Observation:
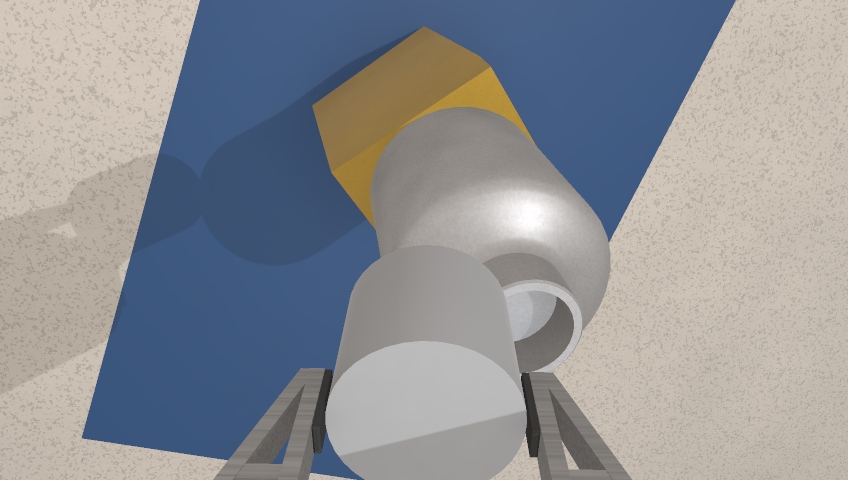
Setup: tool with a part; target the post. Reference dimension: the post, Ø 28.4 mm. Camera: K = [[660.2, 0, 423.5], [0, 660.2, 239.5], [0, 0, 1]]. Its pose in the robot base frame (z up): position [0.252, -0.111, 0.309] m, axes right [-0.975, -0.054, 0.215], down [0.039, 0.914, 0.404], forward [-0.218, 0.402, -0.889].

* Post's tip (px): (525, 333)
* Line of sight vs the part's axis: 33°
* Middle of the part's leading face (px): (427, 314)
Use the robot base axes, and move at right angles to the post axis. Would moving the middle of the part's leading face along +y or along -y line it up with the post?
+y
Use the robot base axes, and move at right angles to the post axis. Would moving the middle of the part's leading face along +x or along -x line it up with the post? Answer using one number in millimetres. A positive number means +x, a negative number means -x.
-25.6
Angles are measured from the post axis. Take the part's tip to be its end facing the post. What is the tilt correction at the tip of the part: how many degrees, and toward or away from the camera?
3° toward the camera
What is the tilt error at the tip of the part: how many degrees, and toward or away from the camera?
3° away from the camera
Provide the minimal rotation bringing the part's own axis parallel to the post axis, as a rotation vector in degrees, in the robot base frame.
[0, -9, 0]
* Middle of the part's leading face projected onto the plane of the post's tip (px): (420, 287)
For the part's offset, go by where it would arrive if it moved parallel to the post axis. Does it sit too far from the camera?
No.
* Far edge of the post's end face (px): (540, 375)
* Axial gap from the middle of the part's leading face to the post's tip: 10.9 mm
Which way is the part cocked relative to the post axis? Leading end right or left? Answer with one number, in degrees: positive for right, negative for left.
8
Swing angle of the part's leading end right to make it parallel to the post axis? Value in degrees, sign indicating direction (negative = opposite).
-8
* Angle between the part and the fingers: 0°
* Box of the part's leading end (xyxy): [348, 244, 506, 377]
